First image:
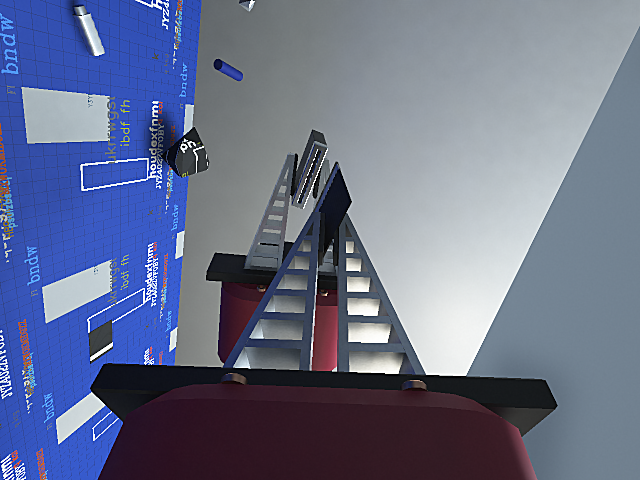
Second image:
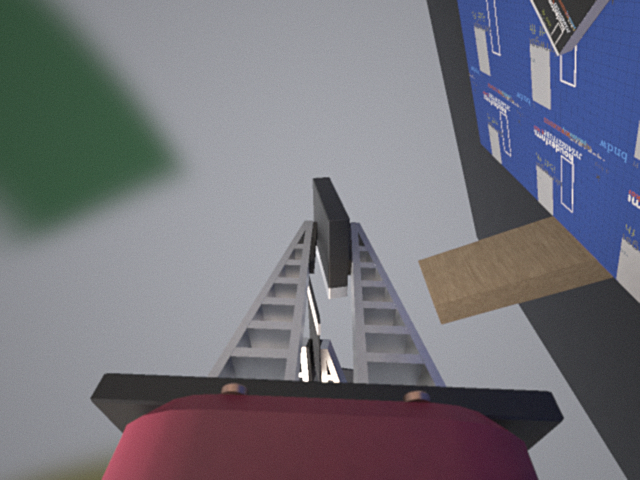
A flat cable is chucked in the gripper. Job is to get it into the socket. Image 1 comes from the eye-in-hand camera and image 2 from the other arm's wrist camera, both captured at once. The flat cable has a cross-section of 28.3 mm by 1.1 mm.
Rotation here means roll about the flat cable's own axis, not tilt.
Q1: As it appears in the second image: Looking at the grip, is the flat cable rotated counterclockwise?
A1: yes
